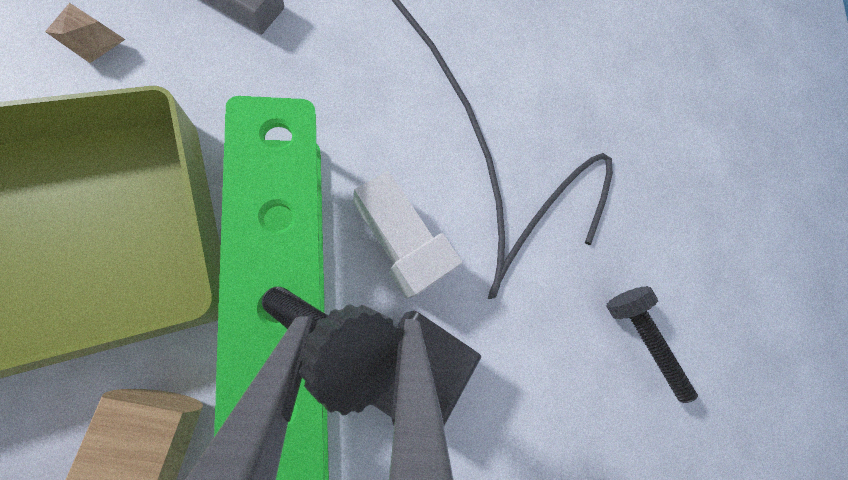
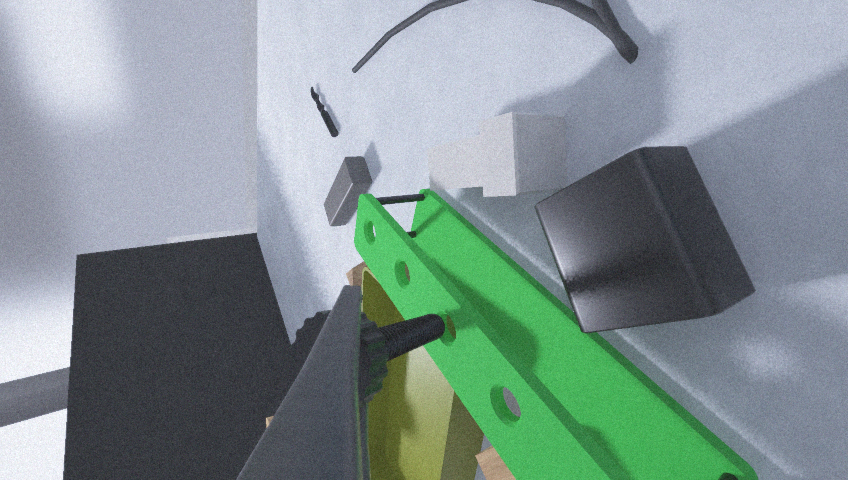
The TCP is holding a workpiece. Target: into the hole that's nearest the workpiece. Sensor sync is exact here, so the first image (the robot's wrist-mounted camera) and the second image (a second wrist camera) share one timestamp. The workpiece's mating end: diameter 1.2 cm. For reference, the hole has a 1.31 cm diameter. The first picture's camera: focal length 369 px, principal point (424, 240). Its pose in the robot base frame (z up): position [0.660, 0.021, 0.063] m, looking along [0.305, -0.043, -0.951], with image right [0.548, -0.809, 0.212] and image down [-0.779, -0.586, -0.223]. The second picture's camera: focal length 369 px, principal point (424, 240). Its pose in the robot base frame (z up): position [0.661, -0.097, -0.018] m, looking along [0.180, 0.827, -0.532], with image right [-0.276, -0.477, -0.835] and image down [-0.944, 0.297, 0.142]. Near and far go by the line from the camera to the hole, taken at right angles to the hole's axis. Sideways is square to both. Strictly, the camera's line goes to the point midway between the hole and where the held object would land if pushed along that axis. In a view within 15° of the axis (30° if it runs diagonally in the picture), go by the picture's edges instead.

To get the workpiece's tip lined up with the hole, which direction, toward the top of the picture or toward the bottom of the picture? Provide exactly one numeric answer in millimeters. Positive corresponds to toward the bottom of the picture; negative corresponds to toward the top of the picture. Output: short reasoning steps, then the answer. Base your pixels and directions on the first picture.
Tip at (275, 299), hole at (276, 307)
Gap along the axis ≈ 4.4 mm
Pushed straight in, it lands at (277, 300)
Its miss has a component of 7.1 px toward the top of the picture
Scale that way ≈ 2.35 px/mm
Offset = 7.1 / 2.35 = 3.0 mm
Answer: 3.0
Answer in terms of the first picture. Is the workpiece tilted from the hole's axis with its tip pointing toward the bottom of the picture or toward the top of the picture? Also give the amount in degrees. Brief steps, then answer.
Tip at (275, 299)
50 mm back along its center line: (328, 338)
If it were straight, that would be at (246, 287)
The difference has a component of 49.3 px toward the bottom of the picture
At about 3.35 px/mm, that's 49.3 / 3.35 = 14.7 mm
Its tail end leans asin(14.7 / 50) = 17° that way, so its tip points toward the top of the picture
Answer: 17° up
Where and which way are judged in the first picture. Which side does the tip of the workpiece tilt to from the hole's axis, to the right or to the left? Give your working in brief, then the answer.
Tip at (275, 299)
50 mm back along its center line: (328, 338)
If it were straight, that would be at (246, 287)
The difference has a component of 81.5 px to the right
At about 3.44 px/mm, that's 81.5 / 3.44 = 23.7 mm
Its tail end leans asin(23.7 / 50) = 28° that way, so its tip points to the left
Answer: Left
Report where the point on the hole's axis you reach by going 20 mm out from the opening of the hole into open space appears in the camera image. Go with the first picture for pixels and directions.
(268, 304)
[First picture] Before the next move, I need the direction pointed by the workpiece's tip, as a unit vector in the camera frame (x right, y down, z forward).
[-0.64, -0.12, 0.76]
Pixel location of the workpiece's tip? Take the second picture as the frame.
(433, 326)
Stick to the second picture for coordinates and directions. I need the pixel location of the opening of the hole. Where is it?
(445, 328)
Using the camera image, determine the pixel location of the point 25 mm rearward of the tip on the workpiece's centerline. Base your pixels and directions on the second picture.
(407, 335)
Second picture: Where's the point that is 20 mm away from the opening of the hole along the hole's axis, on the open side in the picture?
(406, 341)
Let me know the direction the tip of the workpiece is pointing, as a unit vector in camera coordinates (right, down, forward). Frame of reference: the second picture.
[0.43, 0.07, 0.90]
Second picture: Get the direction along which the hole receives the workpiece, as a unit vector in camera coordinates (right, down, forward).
[0.83, -0.14, 0.53]
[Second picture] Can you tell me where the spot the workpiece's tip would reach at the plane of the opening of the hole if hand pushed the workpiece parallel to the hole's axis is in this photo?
(441, 323)
